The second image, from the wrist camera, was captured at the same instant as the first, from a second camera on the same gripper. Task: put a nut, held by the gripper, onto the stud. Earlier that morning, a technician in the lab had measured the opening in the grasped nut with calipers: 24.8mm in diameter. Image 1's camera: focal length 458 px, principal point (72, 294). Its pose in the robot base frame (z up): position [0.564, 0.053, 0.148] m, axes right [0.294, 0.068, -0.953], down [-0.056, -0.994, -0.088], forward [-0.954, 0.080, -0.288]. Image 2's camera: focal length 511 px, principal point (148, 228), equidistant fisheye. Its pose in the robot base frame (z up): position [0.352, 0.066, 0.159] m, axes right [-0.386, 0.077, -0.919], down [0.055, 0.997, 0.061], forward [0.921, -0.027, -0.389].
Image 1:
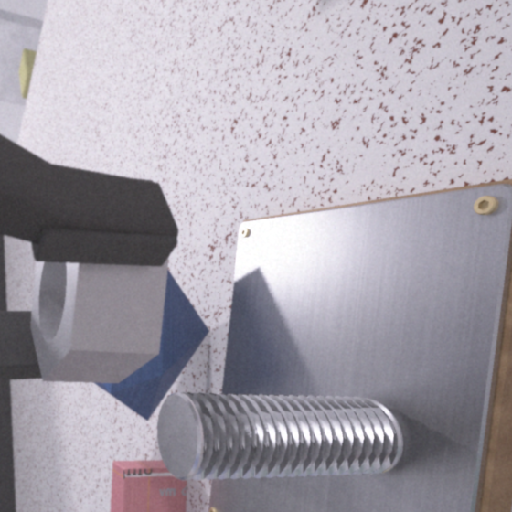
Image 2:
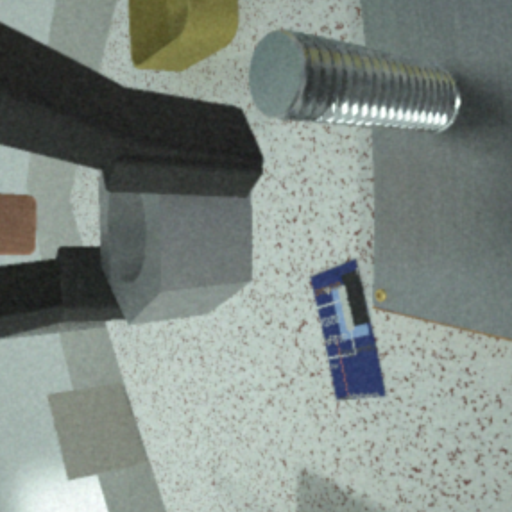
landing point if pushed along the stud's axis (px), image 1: (194, 303)
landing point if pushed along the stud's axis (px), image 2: (273, 217)
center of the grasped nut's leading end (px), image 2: (207, 222)
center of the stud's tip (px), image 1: (175, 435)
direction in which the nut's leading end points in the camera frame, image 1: [0.95, 0.08, 0.30]
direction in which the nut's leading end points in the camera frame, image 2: [0.93, -0.05, 0.37]
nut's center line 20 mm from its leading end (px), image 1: (52, 291)
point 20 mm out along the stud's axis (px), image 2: (203, 66)
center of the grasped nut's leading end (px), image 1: (128, 297)
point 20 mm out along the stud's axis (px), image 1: (108, 435)

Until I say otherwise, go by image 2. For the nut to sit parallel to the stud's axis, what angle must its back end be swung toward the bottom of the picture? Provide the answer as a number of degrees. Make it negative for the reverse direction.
0
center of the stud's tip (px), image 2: (272, 73)
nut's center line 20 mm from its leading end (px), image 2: (126, 226)

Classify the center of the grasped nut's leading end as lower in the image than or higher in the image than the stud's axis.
lower

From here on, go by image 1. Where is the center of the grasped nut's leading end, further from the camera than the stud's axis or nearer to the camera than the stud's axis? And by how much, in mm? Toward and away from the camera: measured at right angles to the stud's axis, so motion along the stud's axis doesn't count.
nearer, 9.0 mm

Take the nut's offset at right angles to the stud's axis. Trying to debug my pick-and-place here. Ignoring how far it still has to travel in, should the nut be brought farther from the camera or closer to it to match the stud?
Farther
